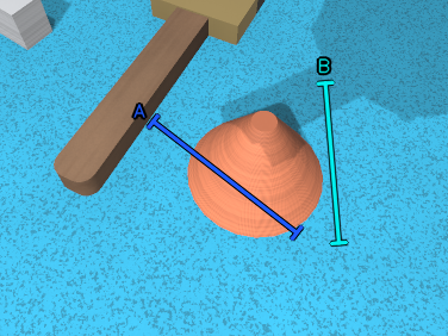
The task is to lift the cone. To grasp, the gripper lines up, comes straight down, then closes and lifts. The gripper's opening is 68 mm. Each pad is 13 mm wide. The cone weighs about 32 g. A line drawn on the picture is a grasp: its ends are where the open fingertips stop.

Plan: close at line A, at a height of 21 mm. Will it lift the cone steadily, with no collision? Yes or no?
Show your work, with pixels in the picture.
Open fingertips: (153, 121) and (296, 232)
Way in: clear.
The fingers overlap it by 3 mm from their tips.
They only catch its edge, so the first finger pushes it aside.
Answer: No
